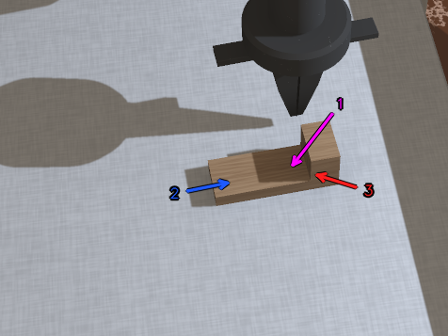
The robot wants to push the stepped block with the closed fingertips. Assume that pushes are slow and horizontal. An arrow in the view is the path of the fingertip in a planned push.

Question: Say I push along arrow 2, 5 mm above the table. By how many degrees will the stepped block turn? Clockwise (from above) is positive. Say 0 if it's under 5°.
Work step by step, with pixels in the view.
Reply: The push goes from (187, 190) to (227, 182).
In the view, it goes mostly right.
The center of mass is at (288, 165). Projected to the push's height, it's at (288, 170).
The push's line passes through the center of mass.
Pushing right, through the center of mass, slides it with almost no turn.
Answer: 0
